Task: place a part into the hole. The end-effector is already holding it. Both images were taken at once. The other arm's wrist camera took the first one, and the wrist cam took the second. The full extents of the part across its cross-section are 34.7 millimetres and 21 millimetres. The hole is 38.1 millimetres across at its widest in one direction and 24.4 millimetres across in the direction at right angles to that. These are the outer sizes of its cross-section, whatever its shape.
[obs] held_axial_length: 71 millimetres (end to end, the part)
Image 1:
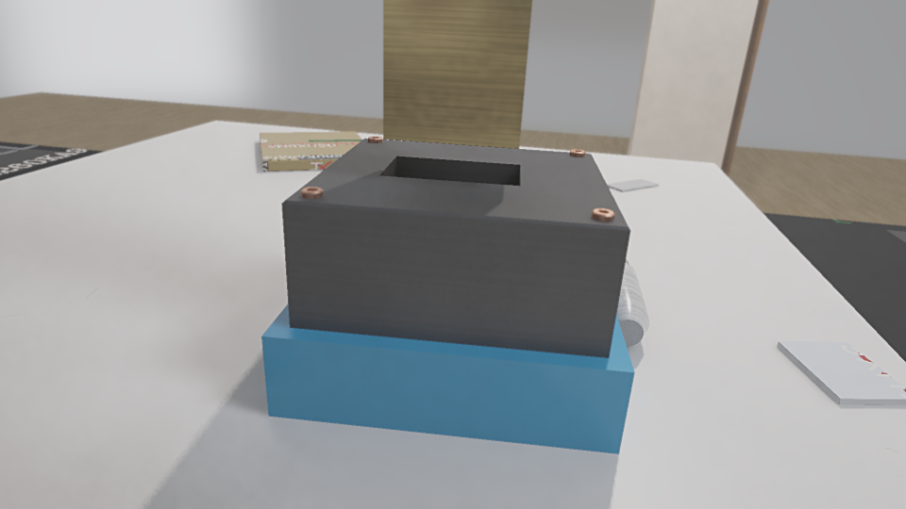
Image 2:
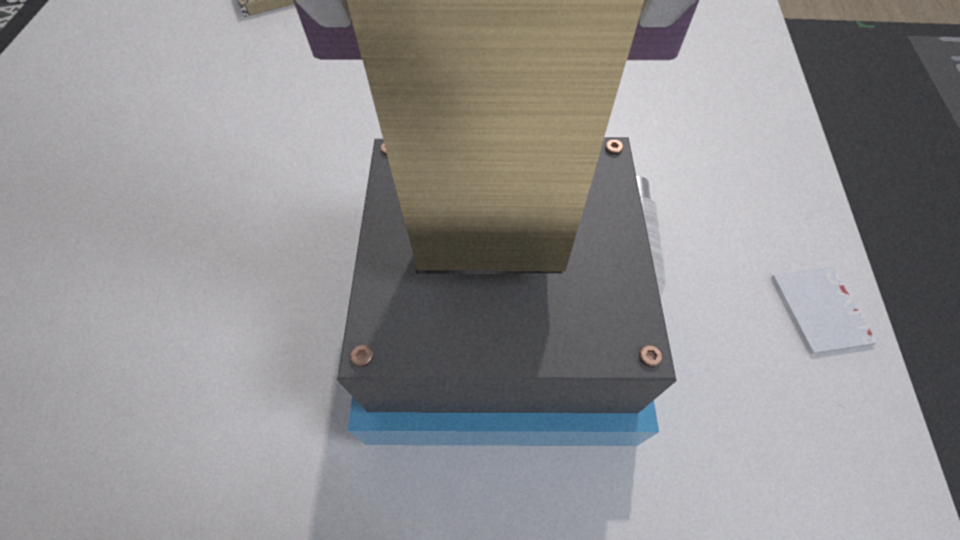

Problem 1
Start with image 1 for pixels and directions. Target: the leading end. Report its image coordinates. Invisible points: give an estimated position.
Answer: (455, 136)
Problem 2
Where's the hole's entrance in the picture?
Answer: (453, 169)
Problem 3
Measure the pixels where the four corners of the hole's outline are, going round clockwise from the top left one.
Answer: (396, 156), (520, 164), (520, 186), (379, 175)
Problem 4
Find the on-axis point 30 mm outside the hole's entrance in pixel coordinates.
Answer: (459, 60)
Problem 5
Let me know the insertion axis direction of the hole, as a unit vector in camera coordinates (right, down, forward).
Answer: [-0.05, 0.92, 0.38]
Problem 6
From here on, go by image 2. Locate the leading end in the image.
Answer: (491, 233)
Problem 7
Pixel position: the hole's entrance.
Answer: (489, 234)
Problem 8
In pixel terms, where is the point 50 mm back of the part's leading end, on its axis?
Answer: (493, 52)
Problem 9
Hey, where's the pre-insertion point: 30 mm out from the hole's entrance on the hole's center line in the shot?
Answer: (489, 157)
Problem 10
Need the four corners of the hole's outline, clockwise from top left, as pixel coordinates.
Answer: (422, 198), (556, 198), (562, 273), (415, 273)
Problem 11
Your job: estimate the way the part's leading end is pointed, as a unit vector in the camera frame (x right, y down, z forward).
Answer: [0.01, 0.49, 0.87]
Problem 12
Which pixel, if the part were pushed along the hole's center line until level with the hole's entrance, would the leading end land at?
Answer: (491, 256)
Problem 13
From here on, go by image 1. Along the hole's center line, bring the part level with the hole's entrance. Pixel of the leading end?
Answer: (453, 176)
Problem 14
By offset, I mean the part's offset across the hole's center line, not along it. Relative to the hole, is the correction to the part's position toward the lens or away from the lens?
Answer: Away from the lens
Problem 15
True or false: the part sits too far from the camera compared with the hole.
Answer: False
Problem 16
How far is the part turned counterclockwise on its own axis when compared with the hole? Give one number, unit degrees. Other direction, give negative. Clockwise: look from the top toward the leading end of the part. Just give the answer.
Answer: -1
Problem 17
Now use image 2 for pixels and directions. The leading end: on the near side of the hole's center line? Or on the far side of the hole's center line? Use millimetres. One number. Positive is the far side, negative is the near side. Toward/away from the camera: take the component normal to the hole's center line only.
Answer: -6.9
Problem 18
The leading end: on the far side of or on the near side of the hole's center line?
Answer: Near side
